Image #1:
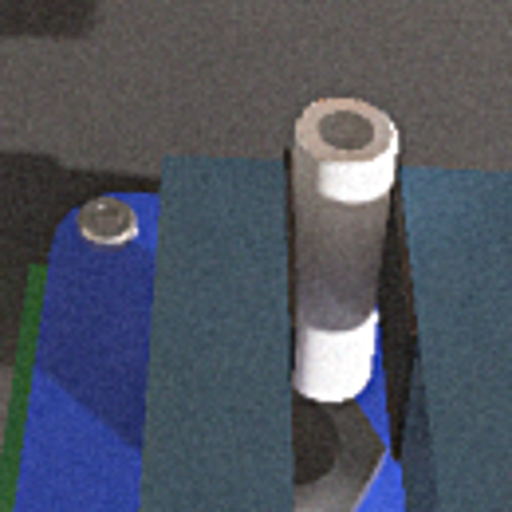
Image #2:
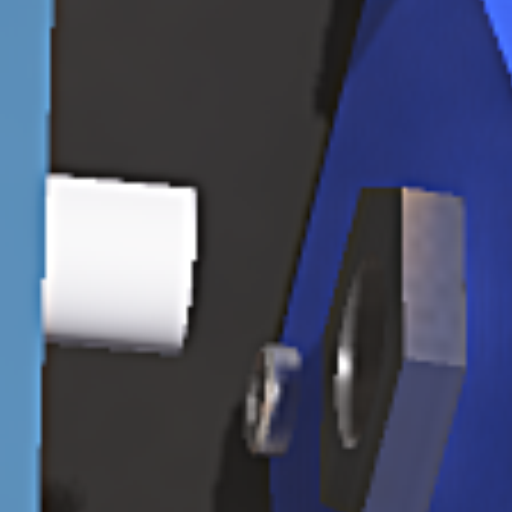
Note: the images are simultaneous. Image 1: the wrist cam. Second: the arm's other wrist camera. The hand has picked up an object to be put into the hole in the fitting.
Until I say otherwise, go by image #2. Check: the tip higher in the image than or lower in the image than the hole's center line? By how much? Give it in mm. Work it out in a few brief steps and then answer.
Tip at [185, 271], hole at [360, 348]
Gap along the axis ≈ 9.2 mm
Pushed straight in, it lands at [364, 297]
Its miss has a component of 51.1 px toward the top of the picture
Scale that way ≈ 20.69 px/mm
Offset = 51.1 / 20.69 = 2.5 mm
Answer: higher, 2.5 mm
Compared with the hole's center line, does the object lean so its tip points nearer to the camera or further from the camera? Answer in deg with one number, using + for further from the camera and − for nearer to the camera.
-5
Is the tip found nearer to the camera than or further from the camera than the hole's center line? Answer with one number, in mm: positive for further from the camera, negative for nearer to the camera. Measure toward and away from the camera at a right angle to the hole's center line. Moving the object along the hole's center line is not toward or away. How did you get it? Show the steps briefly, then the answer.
Image #2: tip at [185, 271], hole at [360, 348]
Image #1: tip at [324, 361], hole at [289, 436]
Let g be the gap along the axis, d the offset away from image #2's camera, and s the offset downward in image #2
s ≈ -2.5 mm
In image #2 it looks 9.0 mm out along the axis: 0.97 g + 0.23 d = 9.0
In image #1 it looks 1.5 mm across the axis (right is positive): -0.69 d - 0.73 s = 1.5
Solving: g = 9.2 mm, d = 0.5 mm
Answer: +0.5
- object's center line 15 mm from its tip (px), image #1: [335, 242]
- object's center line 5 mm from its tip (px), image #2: [84, 261]
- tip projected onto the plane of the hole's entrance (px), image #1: [309, 423]
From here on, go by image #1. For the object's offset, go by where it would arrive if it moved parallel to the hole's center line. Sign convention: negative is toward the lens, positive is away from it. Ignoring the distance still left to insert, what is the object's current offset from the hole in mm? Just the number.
2.0
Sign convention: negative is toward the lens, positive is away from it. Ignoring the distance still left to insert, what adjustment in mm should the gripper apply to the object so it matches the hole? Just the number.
-2.0
